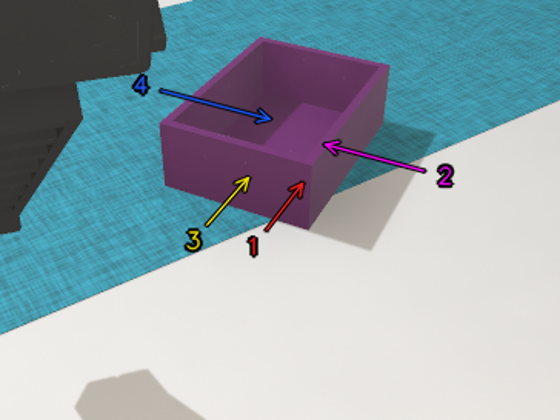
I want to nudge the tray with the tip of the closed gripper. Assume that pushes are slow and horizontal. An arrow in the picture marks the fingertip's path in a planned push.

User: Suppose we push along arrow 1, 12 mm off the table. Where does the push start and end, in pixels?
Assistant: From [266, 230] to [302, 183]

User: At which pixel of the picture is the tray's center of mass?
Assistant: [281, 130]

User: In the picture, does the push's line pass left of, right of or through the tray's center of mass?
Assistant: Right of it

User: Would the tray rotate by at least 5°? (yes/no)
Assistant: yes
